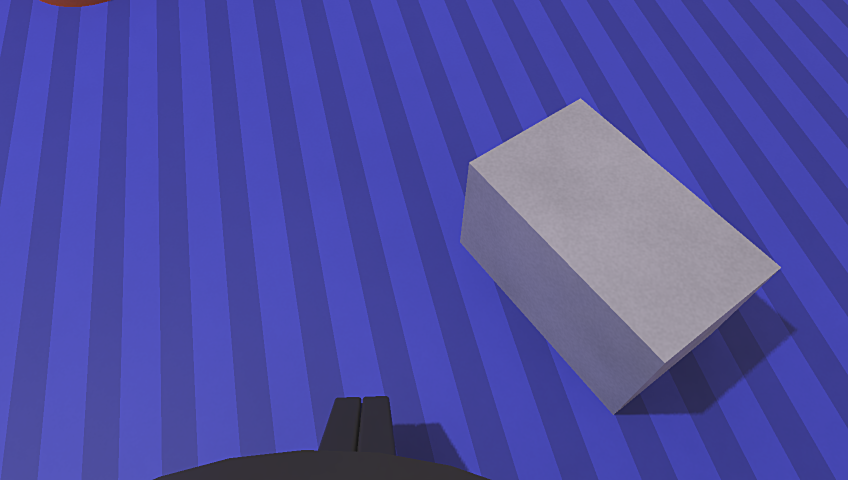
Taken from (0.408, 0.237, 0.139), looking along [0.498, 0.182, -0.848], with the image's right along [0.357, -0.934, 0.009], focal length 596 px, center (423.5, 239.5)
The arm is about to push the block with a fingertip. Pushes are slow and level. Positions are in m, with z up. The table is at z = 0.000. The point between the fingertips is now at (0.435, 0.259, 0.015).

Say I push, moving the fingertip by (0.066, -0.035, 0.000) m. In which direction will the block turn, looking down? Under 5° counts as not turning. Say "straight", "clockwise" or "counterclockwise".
clockwise
